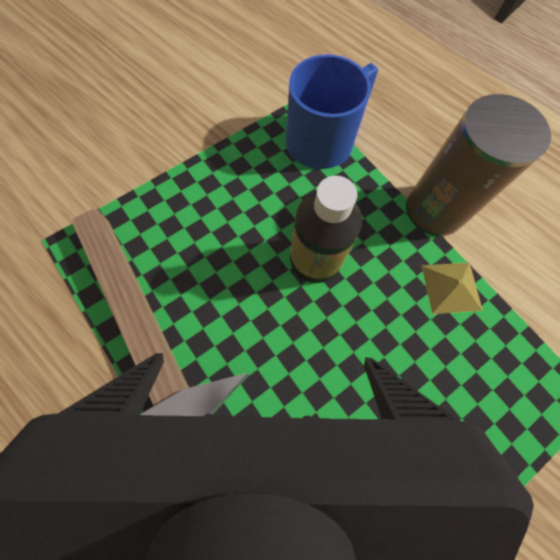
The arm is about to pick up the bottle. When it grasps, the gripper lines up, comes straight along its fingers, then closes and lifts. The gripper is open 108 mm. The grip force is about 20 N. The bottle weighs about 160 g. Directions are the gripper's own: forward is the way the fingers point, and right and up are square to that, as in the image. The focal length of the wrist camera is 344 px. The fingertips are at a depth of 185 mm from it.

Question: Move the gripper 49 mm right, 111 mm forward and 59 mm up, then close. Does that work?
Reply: Yes.
